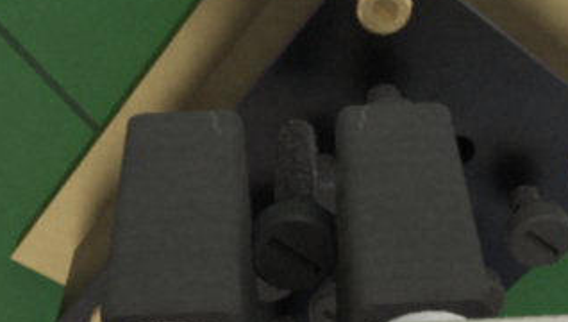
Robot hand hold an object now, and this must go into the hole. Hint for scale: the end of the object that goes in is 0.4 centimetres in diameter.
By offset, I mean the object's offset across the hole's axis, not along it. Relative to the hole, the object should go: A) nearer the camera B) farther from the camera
B
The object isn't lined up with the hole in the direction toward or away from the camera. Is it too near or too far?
Too near
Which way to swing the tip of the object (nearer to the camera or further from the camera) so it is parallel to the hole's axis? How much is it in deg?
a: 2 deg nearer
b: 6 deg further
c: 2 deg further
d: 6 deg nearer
d
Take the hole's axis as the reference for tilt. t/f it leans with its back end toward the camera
true
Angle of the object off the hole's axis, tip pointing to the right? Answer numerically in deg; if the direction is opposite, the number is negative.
1
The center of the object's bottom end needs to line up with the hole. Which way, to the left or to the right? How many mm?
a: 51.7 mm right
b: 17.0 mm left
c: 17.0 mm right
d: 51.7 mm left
c
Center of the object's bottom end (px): [297, 136]
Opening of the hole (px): [457, 151]
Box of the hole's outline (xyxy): [439, 135, 475, 166]
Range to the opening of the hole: 11.4 cm
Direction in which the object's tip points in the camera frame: [-0.02, -0.51, 0.86]
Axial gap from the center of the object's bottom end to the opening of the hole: 7.6 mm
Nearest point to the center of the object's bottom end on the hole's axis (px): [468, 187]
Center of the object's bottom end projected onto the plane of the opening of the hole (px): [295, 101]
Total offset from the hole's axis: 19.9 mm
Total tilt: 6 deg
